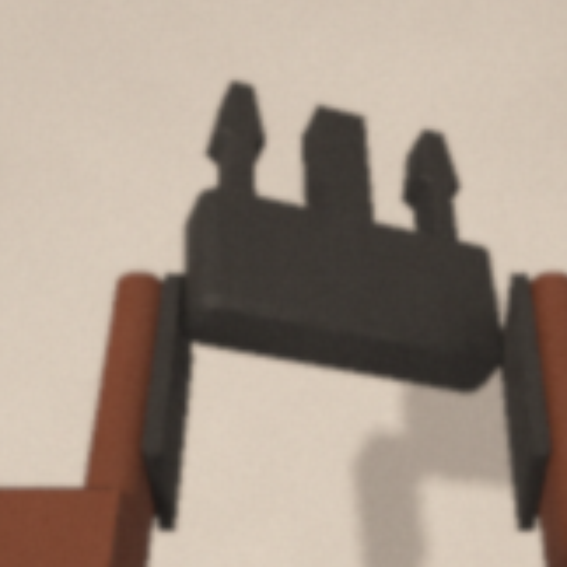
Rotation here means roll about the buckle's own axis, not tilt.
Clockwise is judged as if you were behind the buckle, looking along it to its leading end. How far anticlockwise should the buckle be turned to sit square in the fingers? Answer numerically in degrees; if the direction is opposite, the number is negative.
+22
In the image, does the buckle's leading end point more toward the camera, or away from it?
Away
